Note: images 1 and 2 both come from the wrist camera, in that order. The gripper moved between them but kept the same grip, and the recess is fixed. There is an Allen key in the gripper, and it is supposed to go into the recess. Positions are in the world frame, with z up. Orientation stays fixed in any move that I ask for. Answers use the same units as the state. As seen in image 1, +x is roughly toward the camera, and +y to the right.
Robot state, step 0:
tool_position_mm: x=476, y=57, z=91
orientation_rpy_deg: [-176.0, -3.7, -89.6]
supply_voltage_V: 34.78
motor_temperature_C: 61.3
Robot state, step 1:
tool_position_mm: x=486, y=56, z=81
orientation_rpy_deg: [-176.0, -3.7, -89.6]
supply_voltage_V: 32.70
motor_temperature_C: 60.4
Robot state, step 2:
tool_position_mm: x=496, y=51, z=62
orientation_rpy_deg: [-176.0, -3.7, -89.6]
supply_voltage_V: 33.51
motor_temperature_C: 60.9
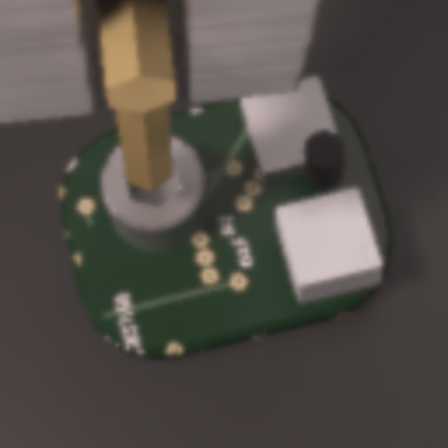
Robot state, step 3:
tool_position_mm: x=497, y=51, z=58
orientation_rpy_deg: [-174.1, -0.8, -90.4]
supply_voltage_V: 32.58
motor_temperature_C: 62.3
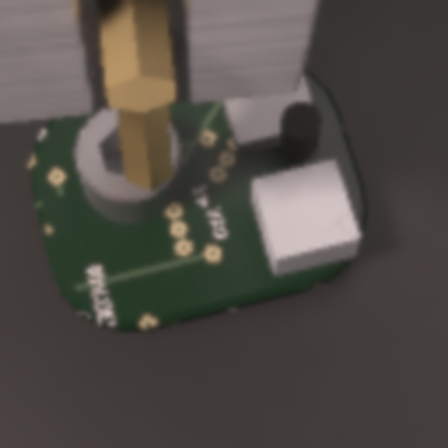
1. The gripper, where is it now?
x=497, y=51, z=58

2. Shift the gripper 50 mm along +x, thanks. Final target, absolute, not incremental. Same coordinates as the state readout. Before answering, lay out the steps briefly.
Now at x=497, y=51, z=58
Move by x=50, y=0, z=0
x: 497 + 50 = 547
y: 51 + 0 = 51
z: 58 + 0 = 58
Answer: x=547, y=51, z=58

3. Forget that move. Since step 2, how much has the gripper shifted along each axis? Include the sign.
x=1, y=0, z=-4
